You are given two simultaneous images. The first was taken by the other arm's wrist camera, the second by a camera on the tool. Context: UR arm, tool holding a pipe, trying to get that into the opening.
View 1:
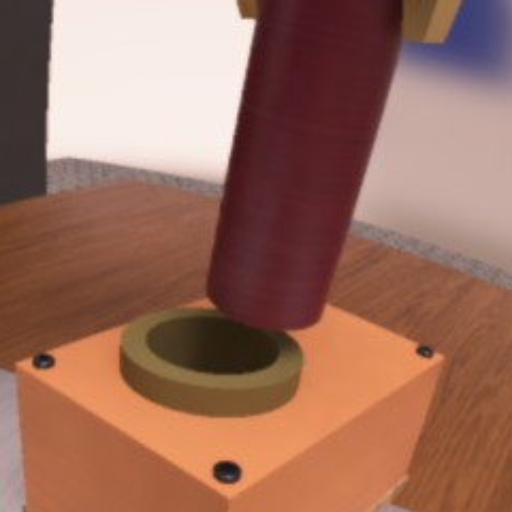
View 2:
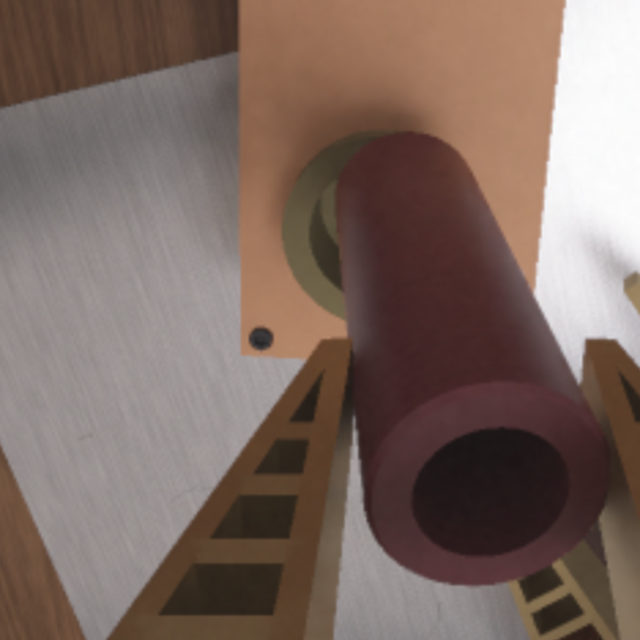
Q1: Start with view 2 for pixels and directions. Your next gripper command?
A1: Tilt the pipe's rear end 8° left and 4° closer to the camera, pivoting on its tip. Shift the pipe 4.2 mm left and 13.2 mm farther from the camera. Then slide it straight in.

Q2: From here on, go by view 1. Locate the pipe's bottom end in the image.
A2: (264, 297)

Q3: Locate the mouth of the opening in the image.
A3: (213, 342)

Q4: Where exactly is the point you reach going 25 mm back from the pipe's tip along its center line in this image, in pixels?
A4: (285, 211)

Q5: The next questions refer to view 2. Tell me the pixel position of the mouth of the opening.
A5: (383, 236)

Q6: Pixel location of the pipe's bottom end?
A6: (406, 200)

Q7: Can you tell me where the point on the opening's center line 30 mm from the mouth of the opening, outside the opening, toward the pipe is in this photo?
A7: (375, 283)

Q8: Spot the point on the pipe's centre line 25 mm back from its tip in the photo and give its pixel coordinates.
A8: (419, 247)

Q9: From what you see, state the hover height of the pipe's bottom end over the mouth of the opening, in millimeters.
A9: 11.9

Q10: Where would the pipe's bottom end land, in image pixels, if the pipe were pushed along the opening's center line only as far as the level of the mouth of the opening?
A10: (407, 185)

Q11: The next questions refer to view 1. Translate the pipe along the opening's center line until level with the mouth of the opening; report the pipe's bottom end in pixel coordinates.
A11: (258, 338)
